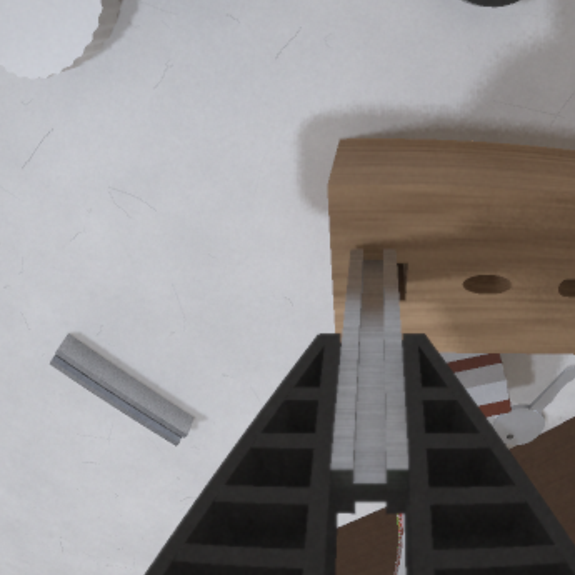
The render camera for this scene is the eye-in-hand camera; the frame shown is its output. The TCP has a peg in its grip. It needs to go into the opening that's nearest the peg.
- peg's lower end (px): (373, 268)
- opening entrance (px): (384, 283)
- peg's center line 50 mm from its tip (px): (371, 380)
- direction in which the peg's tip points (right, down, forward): [0.00, -0.67, 0.74]
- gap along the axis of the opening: 2.0 mm
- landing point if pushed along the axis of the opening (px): (373, 265)

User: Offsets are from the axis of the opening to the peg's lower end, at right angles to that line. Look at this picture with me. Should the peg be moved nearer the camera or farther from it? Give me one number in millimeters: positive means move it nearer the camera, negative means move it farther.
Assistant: -6.1 mm

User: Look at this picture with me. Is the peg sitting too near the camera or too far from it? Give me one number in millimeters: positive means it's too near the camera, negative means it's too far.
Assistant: +6.1 mm

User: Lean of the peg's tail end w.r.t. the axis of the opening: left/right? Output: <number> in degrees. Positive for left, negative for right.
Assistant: 0
